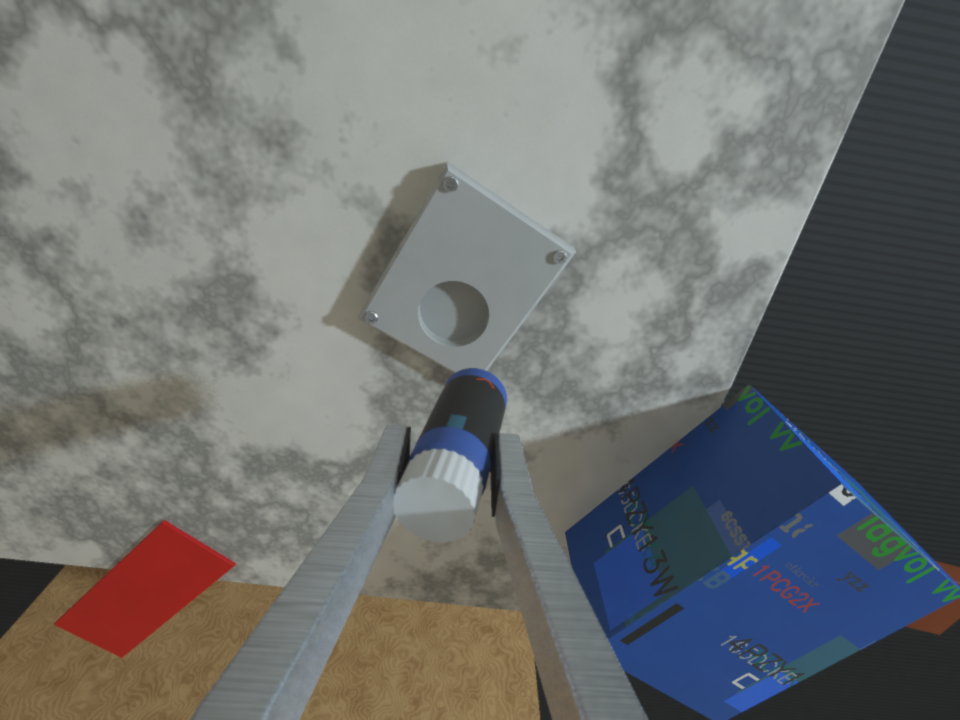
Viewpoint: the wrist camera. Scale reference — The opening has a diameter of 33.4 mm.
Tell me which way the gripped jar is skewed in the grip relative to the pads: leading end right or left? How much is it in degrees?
right, 10°

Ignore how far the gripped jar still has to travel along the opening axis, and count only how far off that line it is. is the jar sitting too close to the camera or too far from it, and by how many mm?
too far from the camera, 7.6 mm

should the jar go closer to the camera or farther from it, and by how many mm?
closer to the camera, 7.6 mm

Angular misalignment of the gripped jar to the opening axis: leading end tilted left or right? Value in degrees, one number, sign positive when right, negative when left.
10

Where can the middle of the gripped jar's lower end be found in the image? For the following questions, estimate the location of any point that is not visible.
[476, 394]

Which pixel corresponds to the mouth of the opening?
[453, 314]

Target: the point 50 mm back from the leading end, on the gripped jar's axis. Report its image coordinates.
[444, 480]

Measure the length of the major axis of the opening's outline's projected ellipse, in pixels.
71 px

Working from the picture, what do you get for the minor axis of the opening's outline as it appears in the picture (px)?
65 px

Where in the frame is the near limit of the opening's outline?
[455, 281]

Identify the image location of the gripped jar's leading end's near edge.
[478, 370]

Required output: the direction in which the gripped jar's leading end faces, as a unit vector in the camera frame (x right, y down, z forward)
[0.18, -0.44, 0.88]

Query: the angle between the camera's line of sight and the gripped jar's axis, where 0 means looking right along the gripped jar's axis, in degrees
32°

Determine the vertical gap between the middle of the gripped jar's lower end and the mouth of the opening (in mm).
57.1 mm

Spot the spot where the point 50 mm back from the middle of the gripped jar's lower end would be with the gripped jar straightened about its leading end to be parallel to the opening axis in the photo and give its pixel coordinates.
[475, 485]

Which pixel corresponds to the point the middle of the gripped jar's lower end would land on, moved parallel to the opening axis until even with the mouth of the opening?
[477, 331]
